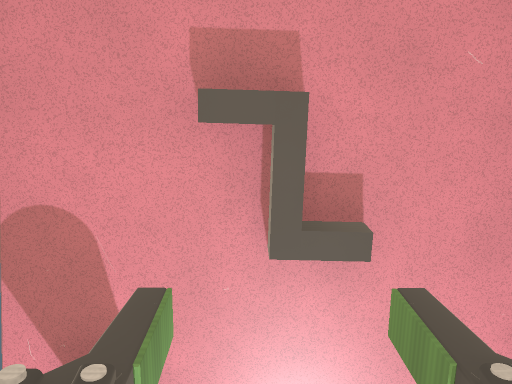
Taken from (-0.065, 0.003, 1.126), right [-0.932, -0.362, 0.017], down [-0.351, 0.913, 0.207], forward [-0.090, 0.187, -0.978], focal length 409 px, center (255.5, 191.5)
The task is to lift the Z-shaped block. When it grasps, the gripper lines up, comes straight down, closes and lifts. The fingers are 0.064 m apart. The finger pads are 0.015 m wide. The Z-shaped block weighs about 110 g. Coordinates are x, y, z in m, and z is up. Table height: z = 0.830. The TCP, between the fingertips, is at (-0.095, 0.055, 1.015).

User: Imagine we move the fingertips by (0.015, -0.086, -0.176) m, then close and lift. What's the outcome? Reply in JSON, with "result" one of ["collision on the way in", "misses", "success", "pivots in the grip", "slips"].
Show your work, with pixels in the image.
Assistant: Open fingertips: (240, 65) and (335, 66)
Their height above the table: 0.010 m
Way in: clear.
Between the pads: nothing. They close 0.009 m to the side of it.
Answer: {"result": "misses"}

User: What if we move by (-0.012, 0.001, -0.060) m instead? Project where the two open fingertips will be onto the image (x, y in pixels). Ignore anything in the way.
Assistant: (222, 255) and (366, 256)

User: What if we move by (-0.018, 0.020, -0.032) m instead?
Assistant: (217, 329) and (382, 329)
